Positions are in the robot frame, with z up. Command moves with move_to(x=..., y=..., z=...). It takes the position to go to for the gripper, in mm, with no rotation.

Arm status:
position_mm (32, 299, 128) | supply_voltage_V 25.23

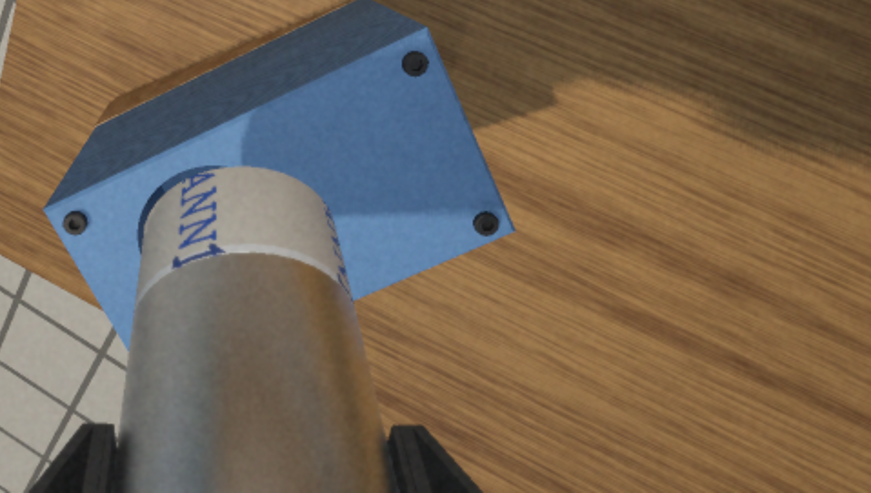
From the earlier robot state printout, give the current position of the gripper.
(32, 299, 128)
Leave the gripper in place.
move_to(x=32, y=299, z=128)
